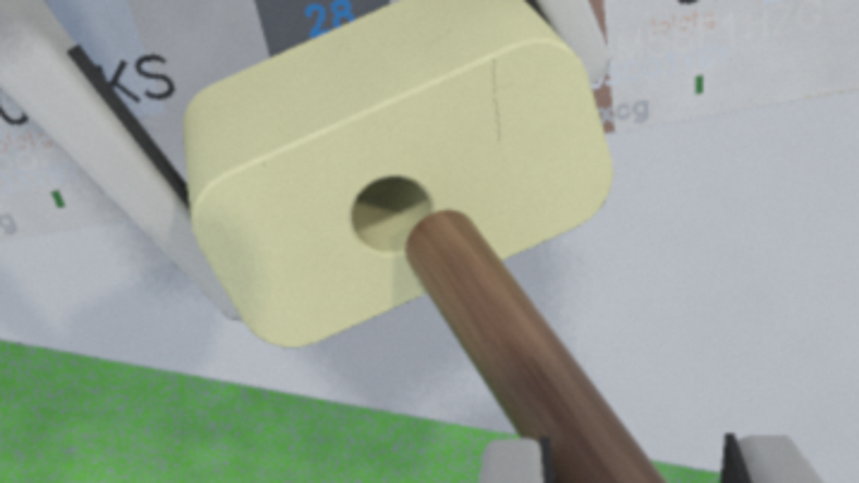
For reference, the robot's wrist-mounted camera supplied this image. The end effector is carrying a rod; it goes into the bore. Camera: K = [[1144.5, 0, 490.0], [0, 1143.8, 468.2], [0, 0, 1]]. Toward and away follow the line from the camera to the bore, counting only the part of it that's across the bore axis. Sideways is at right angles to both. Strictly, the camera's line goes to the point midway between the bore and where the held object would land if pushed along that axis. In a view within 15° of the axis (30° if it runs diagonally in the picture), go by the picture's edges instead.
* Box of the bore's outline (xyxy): [352, 178, 432, 253]
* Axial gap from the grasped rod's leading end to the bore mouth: 2 mm
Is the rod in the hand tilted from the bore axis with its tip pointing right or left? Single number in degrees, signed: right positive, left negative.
-5.9
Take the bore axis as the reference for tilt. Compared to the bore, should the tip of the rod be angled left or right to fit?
Right.
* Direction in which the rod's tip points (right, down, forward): [-0.38, -0.64, 0.66]
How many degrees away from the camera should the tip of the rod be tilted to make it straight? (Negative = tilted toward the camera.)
8.5°
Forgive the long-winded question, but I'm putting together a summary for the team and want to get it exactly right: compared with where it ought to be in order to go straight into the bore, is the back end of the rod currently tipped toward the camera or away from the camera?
Away
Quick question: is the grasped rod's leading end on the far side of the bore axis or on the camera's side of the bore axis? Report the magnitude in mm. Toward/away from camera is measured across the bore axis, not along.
Far side, 4 mm
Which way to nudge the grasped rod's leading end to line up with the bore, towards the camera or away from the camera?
Towards
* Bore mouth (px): [392, 216]
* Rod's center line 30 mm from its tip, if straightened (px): [523, 415]
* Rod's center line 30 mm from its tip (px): [573, 435]
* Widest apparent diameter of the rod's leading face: 77 px
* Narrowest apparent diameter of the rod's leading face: 61 px
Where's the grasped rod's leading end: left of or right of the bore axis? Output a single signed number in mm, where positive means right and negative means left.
3
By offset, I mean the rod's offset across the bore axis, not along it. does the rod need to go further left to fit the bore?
yes
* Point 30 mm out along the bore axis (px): [462, 381]
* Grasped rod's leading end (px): [441, 244]
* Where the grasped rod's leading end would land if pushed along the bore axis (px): [436, 234]
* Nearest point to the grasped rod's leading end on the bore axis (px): [396, 226]
